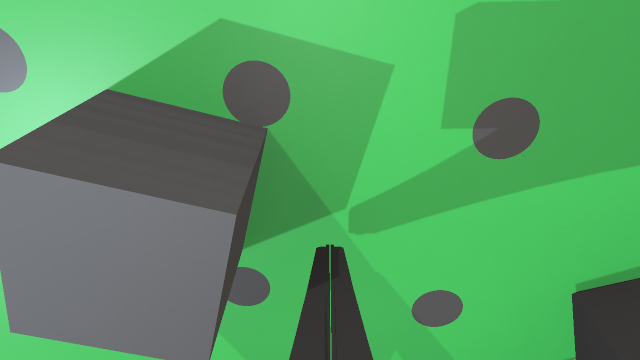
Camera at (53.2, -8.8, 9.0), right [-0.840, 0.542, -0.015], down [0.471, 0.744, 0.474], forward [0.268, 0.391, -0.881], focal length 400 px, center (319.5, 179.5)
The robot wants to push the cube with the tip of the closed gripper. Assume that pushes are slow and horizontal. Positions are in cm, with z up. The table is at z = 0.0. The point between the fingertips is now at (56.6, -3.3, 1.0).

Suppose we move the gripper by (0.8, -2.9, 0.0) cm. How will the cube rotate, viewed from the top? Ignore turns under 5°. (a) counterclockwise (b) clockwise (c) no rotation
a

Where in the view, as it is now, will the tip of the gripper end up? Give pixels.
(233, 187)

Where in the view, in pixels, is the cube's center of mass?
(153, 218)

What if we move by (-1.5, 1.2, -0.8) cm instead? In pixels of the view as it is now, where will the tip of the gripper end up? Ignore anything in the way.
(402, 245)

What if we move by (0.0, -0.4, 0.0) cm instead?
(320, 245)
